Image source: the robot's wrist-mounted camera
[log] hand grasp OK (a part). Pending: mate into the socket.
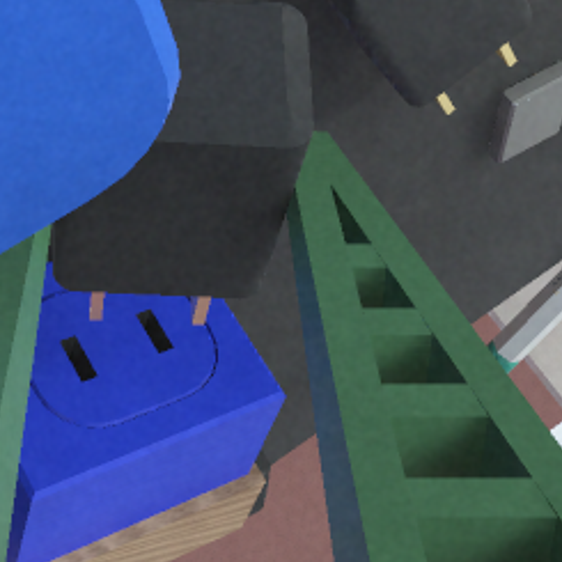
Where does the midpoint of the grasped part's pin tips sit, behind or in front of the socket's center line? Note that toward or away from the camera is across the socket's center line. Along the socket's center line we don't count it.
In front

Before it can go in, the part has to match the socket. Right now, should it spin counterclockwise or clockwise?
counterclockwise

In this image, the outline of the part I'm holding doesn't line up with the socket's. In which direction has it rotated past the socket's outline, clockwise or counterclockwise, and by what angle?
Clockwise, 28.1°.

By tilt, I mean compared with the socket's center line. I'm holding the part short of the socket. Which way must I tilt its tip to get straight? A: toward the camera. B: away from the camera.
A

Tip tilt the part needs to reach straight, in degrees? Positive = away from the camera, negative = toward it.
-10.9°

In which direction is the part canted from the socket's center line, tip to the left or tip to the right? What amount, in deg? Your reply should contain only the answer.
3.6° right

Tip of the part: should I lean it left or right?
Left.
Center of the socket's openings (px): (117, 344)
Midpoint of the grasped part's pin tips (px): (147, 300)
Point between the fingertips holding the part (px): (169, 155)
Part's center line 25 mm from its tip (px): (163, 200)
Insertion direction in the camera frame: [-0.19, 0.67, 0.72]
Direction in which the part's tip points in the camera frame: [-0.09, 0.54, 0.84]
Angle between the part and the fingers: 61.3°
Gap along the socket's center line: 27 mm
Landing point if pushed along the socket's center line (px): (113, 409)
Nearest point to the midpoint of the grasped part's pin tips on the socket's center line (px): (149, 232)
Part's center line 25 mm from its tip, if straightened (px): (187, 171)
